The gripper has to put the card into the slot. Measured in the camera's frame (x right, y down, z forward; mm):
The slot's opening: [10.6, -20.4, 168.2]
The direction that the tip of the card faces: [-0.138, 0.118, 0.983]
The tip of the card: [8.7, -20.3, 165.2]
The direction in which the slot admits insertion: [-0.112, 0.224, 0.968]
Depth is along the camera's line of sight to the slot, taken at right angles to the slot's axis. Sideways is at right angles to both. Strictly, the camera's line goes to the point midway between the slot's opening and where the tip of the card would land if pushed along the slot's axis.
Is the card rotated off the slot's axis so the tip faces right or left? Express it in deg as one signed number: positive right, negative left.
-4.0
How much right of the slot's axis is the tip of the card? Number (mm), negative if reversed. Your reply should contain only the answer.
-2
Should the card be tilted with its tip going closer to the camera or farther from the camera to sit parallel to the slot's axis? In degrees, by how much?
4.9 degrees closer
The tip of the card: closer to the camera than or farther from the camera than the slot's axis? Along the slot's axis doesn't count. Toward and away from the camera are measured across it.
Closer
